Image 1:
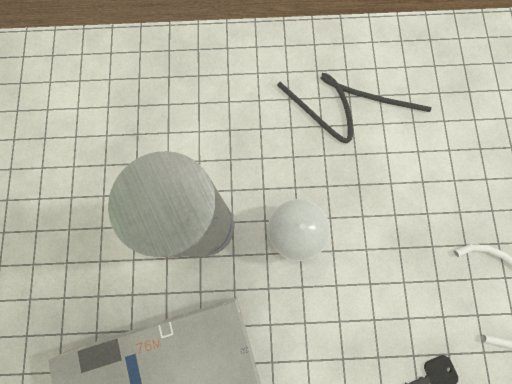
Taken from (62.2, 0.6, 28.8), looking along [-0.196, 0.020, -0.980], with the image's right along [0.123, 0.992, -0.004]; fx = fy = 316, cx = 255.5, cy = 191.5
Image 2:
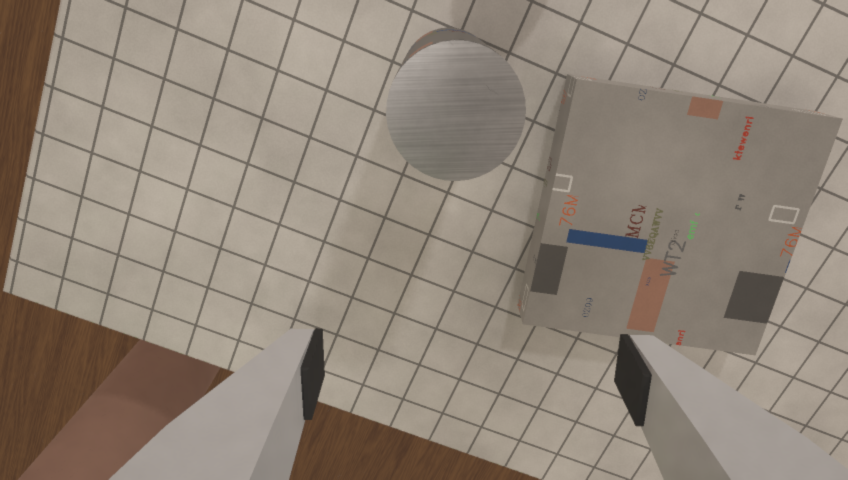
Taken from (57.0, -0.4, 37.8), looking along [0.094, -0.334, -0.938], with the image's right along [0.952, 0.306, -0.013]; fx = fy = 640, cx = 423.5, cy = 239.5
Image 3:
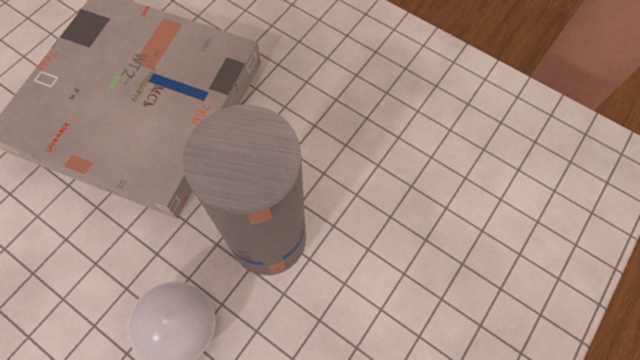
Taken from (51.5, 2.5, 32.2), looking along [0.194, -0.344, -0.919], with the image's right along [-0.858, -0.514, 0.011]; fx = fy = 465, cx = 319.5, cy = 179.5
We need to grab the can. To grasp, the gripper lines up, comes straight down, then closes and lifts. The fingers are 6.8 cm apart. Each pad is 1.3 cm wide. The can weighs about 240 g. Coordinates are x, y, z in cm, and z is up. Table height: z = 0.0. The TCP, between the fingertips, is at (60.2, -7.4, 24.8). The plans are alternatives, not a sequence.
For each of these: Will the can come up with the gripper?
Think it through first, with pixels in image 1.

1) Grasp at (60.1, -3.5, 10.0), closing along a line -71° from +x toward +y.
Open fingertips: (132, 254) and (236, 203)
Their height above the table: 10.0 cm
Way in: clear.
The fingers overlap it by 3.4 cm from their tips.
Width at the pads: 5.1 cm
Once gripped, the pads press on it about 15° from head-on.
Weight: about 240 g
Center of mass: (189, 218), 1.1 cm horizontally from the middle of where it's gripped
The pads can hold that.
Answer: Yes.

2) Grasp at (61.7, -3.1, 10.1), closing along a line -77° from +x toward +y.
Open fingertips: (137, 275) and (248, 234)
Their height above the table: 10.1 cm
Way in: clear.
The fingers overlap it by 3.3 cm from their tips.
They meet a corner or a slope.
That's too steep for friction to hold.
Answer: No.

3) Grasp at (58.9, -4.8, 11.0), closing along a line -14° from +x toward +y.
Open fingertips: (145, 269) and (167, 151)
Their height above the table: 11.0 cm
Way in: clear.
The fingers overlap it by 2.4 cm from their tips.
Width at the pads: 5.1 cm
Once gripped, the pads press on it about 10° from head-on.
Weight: about 240 g
Center of mass: (189, 218), 1.0 cm horizontally from the middle of where it's gripped
The pads can hold that.
Answer: Yes.
